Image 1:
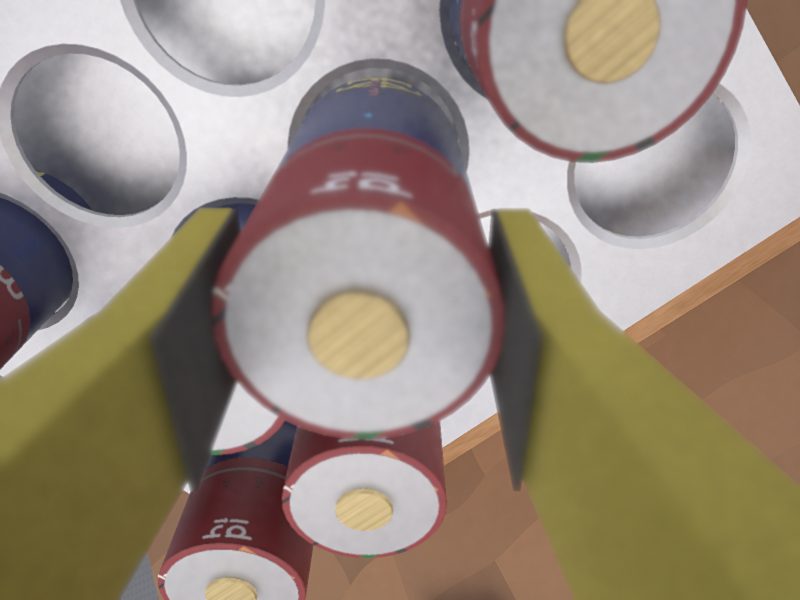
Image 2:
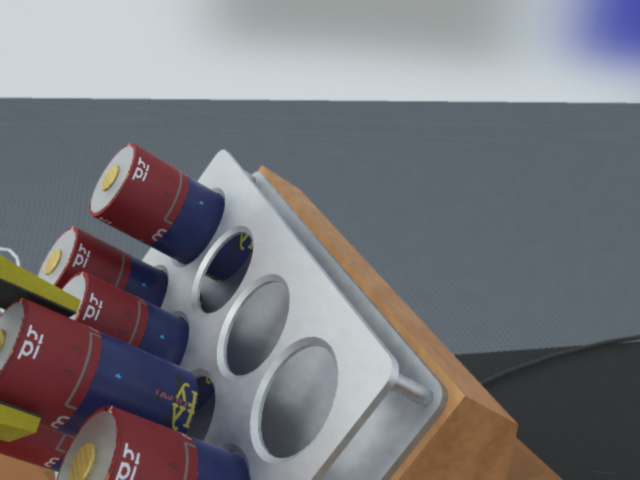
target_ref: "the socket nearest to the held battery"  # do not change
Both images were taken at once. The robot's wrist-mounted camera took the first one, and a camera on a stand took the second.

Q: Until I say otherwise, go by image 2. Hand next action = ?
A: It's lined up and straight, so push it straight in.
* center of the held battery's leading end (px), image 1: [377, 163]
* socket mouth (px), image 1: [378, 155]
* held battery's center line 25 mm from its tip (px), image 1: [372, 211]
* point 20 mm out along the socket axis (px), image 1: [374, 189]
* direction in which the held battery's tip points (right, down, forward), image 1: [0.00, -0.52, 0.86]
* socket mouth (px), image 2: [181, 421]
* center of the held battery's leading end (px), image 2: [168, 416]
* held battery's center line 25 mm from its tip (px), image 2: [103, 390]
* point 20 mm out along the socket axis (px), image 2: [130, 401]
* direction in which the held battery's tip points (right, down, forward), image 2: [0.73, 0.44, 0.53]
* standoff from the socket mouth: 5.1 mm
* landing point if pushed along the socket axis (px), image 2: [181, 421]
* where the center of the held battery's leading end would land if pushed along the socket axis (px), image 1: [378, 155]
